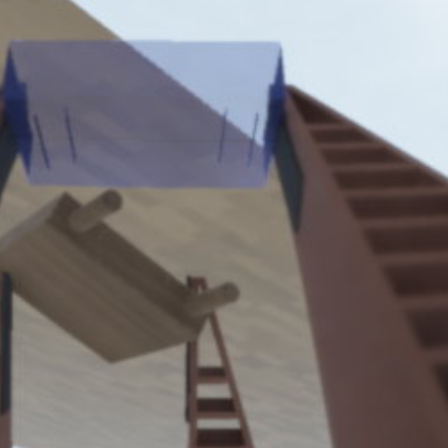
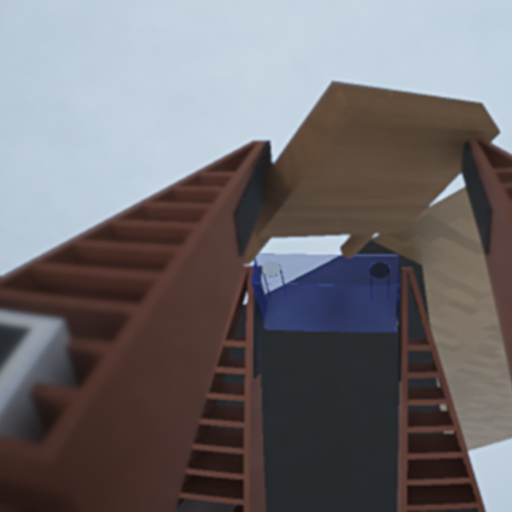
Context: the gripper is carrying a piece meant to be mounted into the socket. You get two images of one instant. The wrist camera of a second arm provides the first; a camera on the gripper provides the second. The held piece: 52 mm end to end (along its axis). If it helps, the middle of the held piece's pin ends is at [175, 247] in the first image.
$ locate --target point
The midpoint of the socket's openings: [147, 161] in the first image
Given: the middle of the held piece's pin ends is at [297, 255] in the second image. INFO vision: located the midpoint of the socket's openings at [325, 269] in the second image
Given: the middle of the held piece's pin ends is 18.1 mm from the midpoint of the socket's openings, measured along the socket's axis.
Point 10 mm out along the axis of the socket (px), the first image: [148, 188]
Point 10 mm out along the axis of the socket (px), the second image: [322, 247]
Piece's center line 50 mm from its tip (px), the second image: [419, 116]
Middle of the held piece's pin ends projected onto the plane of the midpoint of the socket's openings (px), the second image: [304, 294]
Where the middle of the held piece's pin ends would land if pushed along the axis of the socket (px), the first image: [176, 205]
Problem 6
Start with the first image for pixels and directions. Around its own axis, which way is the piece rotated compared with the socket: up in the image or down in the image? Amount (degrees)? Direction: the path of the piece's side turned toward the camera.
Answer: Up, 26°
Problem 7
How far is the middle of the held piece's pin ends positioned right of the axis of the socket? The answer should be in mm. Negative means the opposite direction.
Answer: 4.8
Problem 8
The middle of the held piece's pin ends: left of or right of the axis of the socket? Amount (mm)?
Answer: Right, 4.8 mm
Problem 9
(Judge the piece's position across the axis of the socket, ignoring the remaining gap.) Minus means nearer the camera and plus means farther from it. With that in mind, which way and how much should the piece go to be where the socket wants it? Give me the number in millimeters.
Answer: +8.1 mm
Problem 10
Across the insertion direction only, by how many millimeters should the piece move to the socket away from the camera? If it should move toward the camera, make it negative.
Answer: +8.1 mm
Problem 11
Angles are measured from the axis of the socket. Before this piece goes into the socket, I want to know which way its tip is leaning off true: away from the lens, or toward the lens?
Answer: Toward the lens
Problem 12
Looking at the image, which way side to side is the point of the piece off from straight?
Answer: Right
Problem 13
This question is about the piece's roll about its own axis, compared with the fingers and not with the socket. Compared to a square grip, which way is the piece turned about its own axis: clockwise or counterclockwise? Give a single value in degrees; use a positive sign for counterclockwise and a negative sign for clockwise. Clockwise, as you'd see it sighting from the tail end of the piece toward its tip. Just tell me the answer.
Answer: 27
